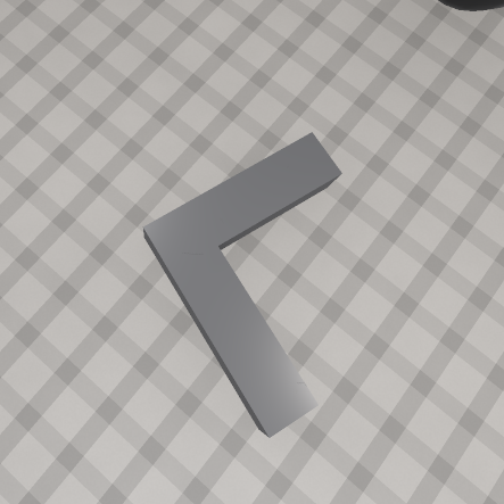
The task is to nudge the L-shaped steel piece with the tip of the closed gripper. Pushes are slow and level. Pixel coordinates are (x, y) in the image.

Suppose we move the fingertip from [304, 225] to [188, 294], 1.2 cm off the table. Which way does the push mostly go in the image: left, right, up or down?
left

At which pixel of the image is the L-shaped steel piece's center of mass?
[239, 263]

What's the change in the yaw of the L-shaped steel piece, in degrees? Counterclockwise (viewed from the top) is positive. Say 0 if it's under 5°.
0
